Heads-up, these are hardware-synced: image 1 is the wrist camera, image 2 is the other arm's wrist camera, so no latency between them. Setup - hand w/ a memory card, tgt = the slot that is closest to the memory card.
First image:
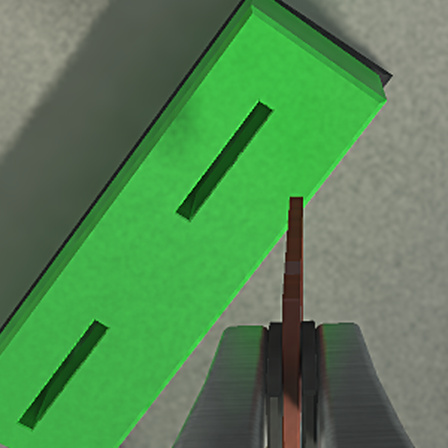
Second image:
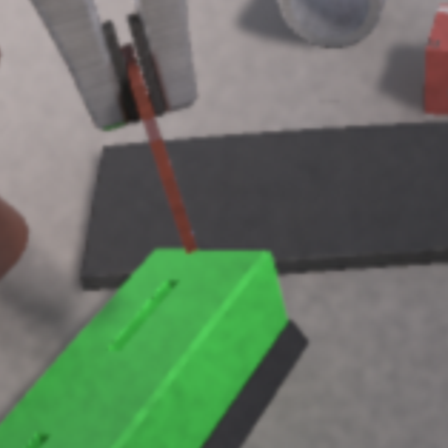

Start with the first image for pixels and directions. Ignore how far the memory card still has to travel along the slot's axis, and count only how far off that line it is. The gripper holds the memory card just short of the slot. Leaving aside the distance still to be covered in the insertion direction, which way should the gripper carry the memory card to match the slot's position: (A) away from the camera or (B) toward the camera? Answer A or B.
B
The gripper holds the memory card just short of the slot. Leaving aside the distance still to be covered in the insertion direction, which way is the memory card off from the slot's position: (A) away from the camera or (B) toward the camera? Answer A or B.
A
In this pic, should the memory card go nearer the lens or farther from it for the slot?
Nearer
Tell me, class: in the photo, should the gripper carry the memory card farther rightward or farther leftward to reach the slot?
It should carry it farther leftward.
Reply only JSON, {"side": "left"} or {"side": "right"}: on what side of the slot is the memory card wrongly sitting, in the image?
{"side": "right"}
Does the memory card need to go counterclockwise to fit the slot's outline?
No
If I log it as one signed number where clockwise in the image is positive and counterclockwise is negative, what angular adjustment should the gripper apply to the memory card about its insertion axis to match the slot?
36°
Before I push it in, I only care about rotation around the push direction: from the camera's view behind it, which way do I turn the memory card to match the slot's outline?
Clockwise
